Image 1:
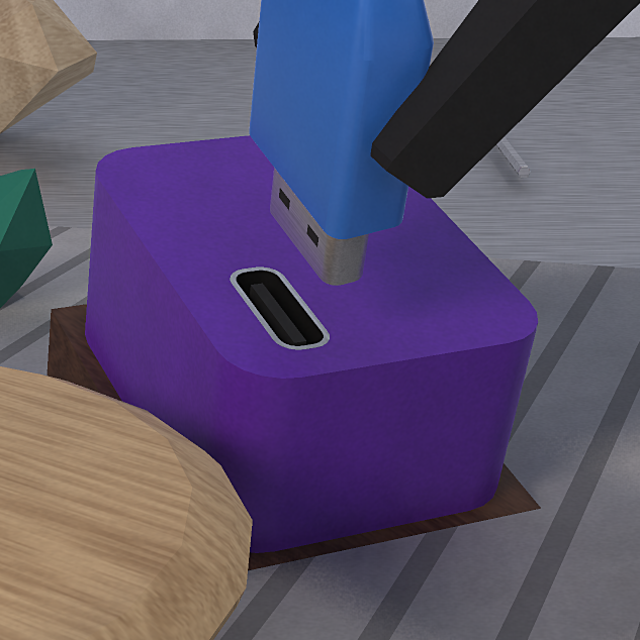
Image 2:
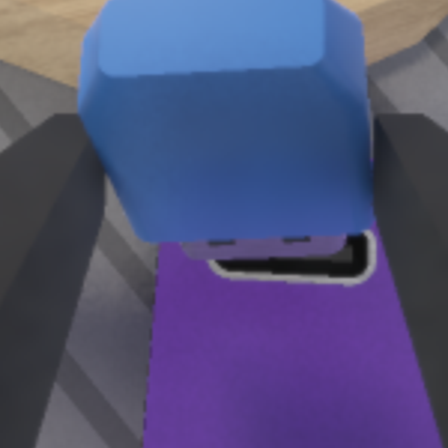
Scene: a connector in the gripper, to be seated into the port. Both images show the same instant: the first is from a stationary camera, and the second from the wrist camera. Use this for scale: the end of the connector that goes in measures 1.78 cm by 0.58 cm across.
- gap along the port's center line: 1.18 cm
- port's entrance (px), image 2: [291, 249]
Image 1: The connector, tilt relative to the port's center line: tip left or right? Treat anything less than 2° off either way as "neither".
neither
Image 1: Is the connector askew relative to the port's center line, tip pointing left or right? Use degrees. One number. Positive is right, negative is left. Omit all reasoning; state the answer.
1
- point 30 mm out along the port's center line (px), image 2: [301, 156]
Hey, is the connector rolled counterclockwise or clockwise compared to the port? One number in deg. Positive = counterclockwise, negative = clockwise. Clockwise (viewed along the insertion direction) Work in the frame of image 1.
3
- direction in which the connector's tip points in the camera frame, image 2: [0.12, 0.51, 0.85]
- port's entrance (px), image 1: [278, 307]
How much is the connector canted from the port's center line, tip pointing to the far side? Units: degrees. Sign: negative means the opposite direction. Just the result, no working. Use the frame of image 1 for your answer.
9
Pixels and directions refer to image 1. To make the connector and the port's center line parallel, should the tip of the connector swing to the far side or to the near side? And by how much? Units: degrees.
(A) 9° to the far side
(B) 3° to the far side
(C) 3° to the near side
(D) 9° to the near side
D
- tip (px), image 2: [263, 233]
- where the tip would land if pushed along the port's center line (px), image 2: [261, 264]
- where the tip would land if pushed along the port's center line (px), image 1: [303, 318]
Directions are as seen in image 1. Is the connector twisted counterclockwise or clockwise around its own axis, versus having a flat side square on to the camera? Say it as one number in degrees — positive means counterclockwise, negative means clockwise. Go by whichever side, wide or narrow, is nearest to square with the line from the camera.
32
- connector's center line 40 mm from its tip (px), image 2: [213, 40]
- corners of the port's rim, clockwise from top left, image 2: [215, 219], [369, 227], [369, 279], [211, 270]
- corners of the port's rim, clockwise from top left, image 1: [230, 274], [272, 268], [329, 341], [285, 348]
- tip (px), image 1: [315, 241]
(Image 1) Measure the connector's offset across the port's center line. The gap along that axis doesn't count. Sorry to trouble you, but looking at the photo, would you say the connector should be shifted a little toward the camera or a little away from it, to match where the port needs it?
away
